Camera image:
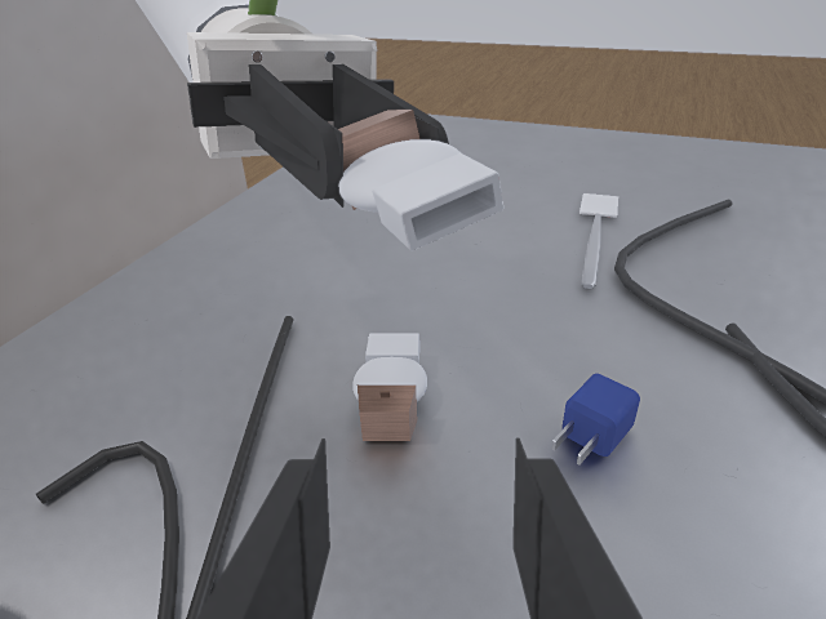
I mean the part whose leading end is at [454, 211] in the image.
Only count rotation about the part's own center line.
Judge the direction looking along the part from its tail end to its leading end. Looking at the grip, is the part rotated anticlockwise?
No
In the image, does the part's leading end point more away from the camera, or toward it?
Toward
